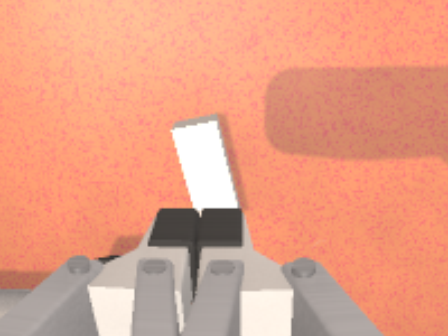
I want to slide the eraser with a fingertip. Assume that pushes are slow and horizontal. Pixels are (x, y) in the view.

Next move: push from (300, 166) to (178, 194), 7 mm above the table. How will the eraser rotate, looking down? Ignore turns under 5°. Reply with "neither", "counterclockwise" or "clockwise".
clockwise
